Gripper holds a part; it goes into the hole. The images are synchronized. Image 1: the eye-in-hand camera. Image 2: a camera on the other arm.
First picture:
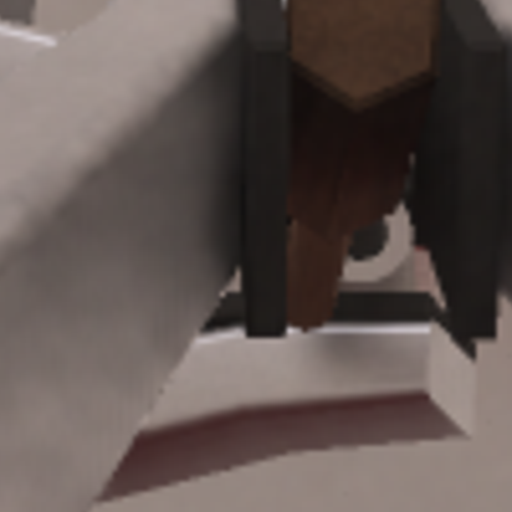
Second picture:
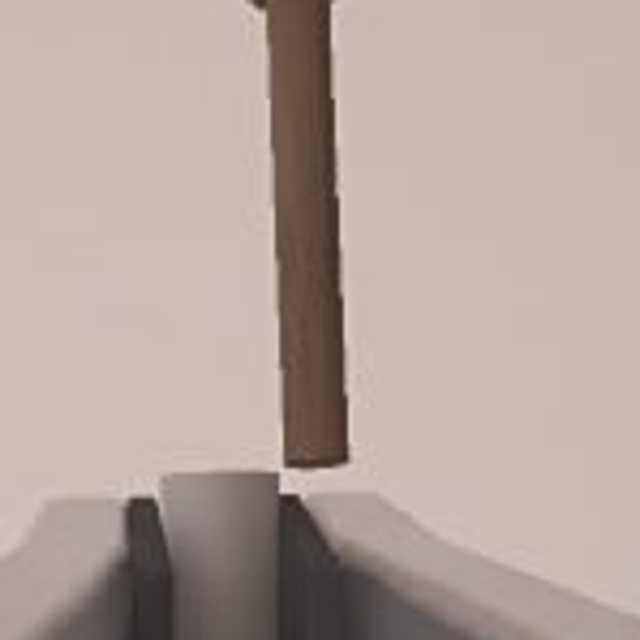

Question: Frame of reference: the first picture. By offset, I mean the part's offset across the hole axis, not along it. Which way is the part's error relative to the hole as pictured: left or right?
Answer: Left

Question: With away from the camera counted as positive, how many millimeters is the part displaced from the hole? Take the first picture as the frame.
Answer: -5.6 mm

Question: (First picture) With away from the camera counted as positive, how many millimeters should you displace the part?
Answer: 5.6 mm

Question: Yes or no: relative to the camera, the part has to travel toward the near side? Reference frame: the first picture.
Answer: No

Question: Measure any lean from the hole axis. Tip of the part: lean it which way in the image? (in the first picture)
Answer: Right

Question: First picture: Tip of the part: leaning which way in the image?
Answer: Left

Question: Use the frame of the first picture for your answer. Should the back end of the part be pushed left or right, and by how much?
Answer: Left, 6.8°
